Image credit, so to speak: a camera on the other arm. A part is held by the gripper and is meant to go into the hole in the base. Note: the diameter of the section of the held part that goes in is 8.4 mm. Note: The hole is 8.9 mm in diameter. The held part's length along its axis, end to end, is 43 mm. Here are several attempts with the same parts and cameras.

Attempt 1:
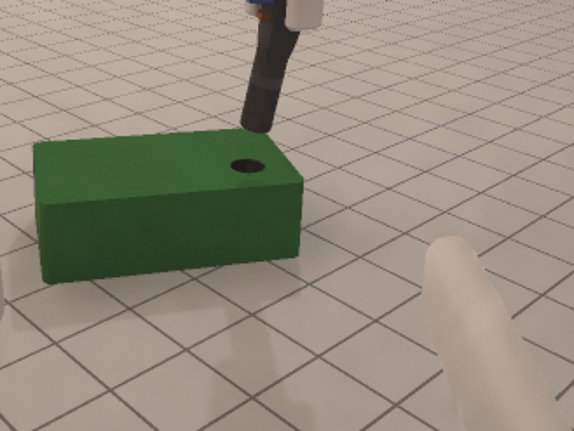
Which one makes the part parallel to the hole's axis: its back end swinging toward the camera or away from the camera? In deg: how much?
away, 2°
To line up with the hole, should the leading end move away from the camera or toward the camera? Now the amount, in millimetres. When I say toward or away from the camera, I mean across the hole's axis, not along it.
away, 2.2 mm
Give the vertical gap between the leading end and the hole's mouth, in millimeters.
12.2 mm

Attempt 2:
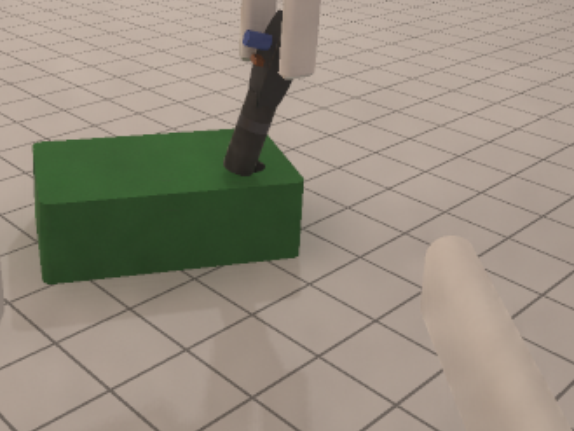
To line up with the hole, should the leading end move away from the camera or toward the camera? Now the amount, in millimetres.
away, 4.9 mm
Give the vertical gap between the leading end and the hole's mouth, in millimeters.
1.2 mm

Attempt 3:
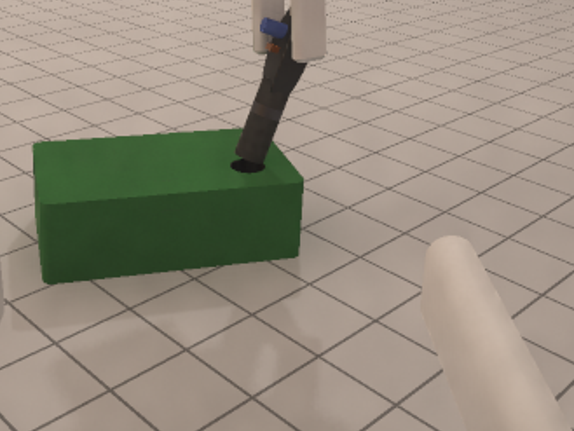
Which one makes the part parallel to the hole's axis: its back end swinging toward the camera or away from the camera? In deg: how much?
toward, 12°
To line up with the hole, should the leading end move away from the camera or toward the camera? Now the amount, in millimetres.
toward, 1.7 mm
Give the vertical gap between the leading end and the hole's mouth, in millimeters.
1.6 mm
